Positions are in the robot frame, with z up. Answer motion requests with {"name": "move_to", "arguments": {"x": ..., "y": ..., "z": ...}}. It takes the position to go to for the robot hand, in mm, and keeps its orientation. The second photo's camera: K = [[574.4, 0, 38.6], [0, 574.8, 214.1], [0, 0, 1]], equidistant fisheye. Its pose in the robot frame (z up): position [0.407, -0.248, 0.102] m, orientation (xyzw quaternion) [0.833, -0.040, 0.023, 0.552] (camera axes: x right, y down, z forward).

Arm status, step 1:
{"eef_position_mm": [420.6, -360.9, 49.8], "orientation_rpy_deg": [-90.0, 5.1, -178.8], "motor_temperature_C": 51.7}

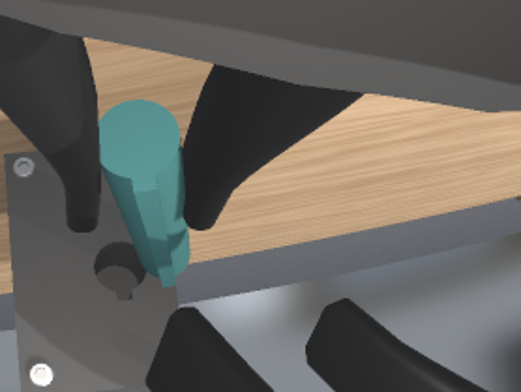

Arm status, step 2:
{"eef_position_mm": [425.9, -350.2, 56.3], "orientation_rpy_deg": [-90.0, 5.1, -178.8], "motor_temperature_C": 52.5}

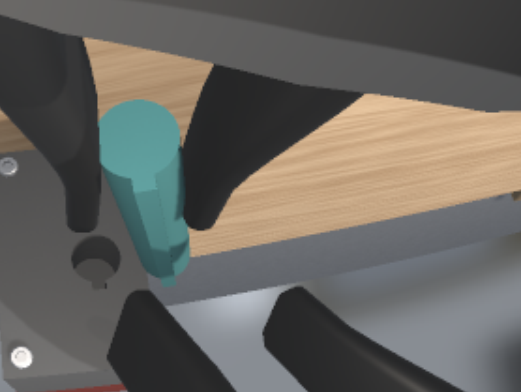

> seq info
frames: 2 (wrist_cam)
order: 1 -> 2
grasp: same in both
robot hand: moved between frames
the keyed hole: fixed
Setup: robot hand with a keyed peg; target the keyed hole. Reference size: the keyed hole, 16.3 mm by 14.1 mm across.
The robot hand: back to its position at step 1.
{"name": "move_to", "arguments": {"x": 420.6, "y": -360.9, "z": 49.8}}
